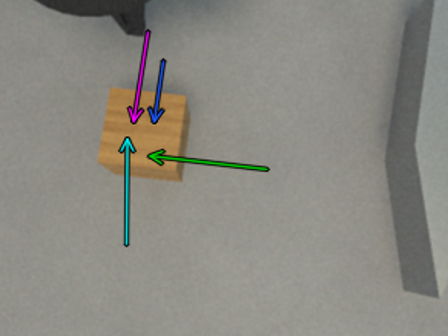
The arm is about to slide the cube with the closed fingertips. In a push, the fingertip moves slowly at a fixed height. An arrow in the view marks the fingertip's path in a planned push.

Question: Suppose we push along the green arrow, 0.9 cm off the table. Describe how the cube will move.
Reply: It slides, and turns clockwise by about 20° (seen from above).
